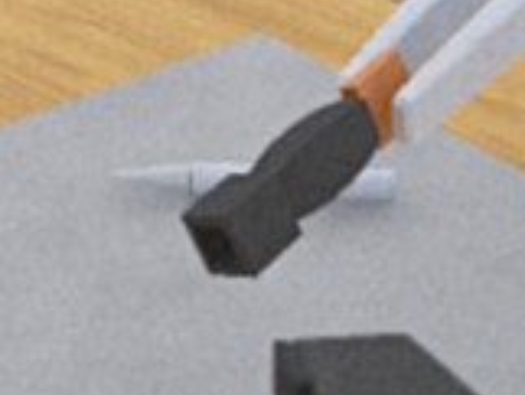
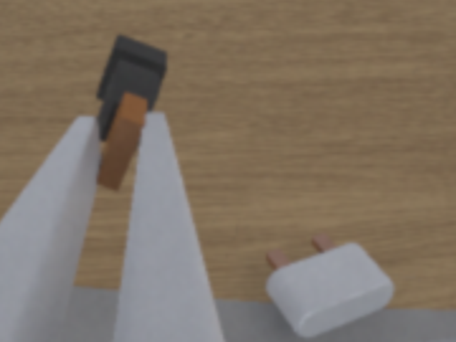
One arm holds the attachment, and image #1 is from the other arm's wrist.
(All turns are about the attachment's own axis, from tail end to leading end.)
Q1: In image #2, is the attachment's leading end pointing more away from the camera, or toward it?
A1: Away

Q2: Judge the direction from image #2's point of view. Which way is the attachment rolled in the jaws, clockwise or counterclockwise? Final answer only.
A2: Clockwise
